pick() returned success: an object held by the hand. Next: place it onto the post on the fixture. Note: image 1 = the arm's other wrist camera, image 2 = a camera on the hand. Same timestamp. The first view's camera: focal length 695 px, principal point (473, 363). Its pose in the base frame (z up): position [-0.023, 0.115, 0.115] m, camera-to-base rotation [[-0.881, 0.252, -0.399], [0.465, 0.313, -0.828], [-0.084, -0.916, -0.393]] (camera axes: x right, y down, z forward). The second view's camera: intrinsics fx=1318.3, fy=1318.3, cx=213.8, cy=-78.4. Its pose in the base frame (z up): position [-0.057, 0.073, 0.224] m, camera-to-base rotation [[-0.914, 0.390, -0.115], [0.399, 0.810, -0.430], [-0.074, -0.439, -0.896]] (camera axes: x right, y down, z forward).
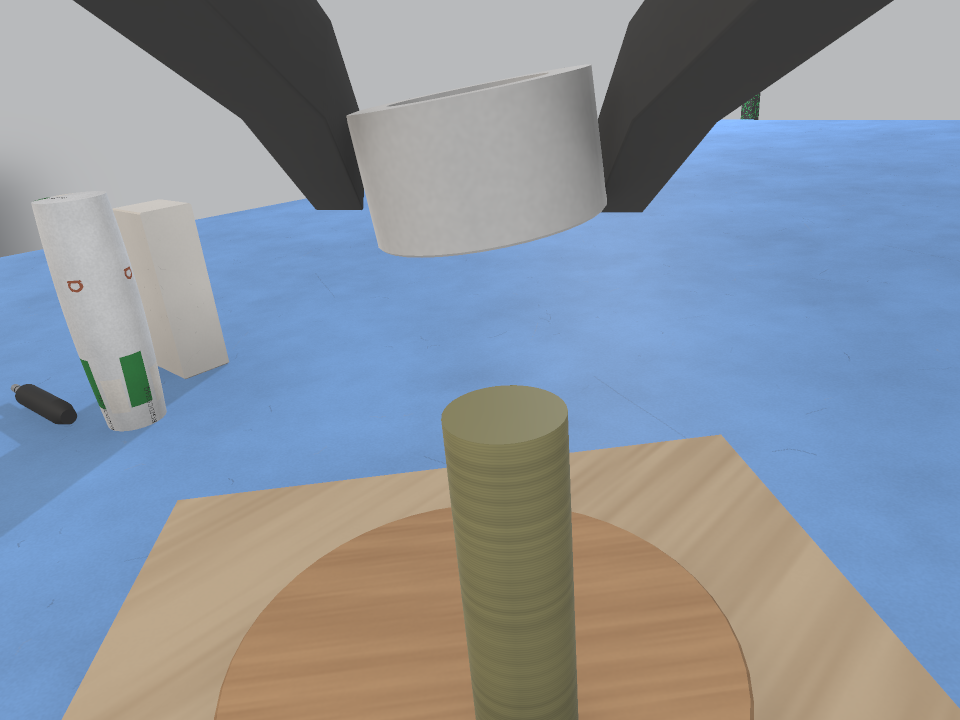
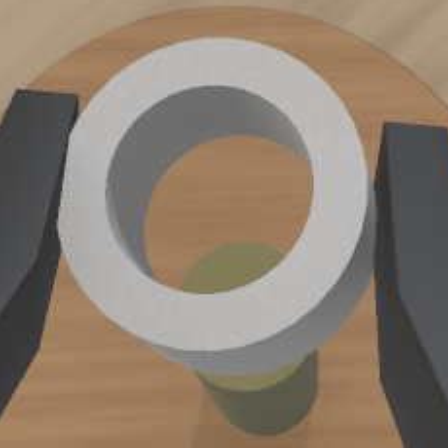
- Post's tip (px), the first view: (504, 412)
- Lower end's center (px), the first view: (491, 222)
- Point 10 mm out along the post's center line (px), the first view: (498, 338)
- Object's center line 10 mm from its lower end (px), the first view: (475, 134)
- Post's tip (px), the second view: (244, 314)
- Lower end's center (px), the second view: (236, 227)
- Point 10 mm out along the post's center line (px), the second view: (239, 298)
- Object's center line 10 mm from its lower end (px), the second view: (218, 200)
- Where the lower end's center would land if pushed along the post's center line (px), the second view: (248, 275)
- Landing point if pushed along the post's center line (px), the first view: (504, 397)
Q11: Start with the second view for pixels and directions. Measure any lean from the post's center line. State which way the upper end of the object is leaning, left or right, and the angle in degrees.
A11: Left, 6 degrees
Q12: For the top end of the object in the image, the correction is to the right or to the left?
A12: right
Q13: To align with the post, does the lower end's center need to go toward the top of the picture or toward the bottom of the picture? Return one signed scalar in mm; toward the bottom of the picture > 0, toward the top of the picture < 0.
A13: 4.3
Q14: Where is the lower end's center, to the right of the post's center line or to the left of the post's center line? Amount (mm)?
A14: Right, 0.5 mm
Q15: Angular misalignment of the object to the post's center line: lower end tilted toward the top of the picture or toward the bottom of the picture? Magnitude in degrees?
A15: 0 degrees
